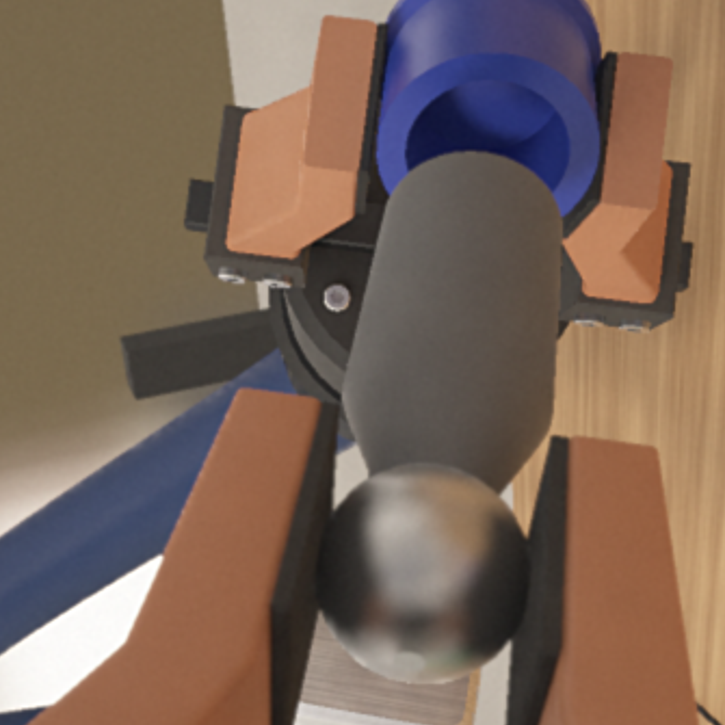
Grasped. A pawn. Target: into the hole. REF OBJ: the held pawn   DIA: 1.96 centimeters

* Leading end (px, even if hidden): [472, 228]
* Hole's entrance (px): [486, 154]
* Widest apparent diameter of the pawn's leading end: 169 px
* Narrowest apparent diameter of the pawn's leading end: 141 px
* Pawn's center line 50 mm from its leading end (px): [421, 580]
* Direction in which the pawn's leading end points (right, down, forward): [0.17, -0.69, 0.70]
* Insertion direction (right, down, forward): [0.10, -0.72, 0.69]
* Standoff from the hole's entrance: 18.0 mm
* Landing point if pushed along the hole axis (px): [474, 138]

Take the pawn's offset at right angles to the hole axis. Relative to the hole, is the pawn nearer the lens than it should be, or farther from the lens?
Nearer

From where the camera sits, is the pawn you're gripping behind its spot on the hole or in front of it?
In front

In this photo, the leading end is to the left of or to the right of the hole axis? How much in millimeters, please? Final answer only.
Left, 1.6 mm

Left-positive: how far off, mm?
1.6 mm

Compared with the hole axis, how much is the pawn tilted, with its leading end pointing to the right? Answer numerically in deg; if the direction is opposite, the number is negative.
4

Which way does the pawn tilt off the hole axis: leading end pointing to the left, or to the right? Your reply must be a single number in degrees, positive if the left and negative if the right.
-4

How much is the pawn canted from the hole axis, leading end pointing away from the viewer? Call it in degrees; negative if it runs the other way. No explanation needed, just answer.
2

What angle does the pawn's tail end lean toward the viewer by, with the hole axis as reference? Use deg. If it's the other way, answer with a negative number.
2
